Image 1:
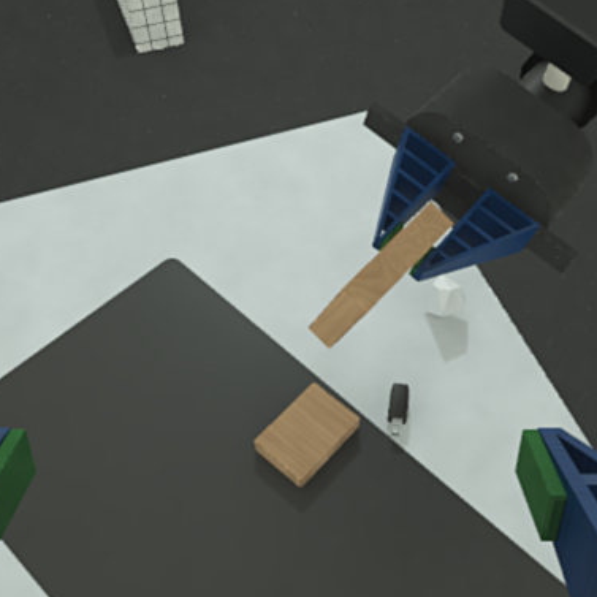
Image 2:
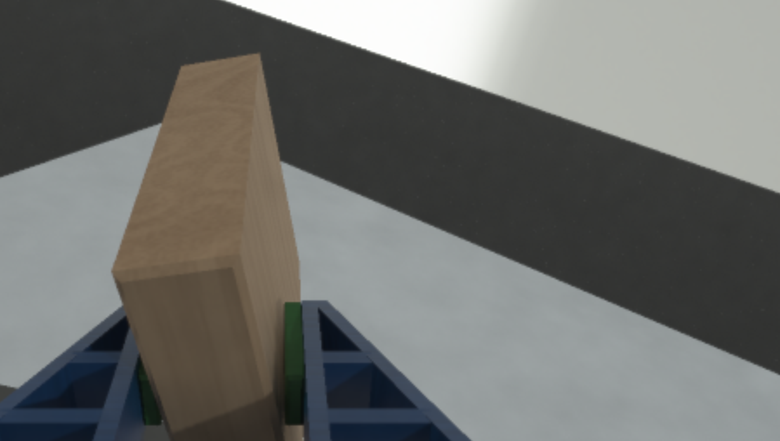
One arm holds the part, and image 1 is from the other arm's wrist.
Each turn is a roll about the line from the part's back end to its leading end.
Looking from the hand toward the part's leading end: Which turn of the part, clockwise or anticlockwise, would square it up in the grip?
clockwise

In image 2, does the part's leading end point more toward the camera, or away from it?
away

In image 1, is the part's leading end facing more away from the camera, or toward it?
toward
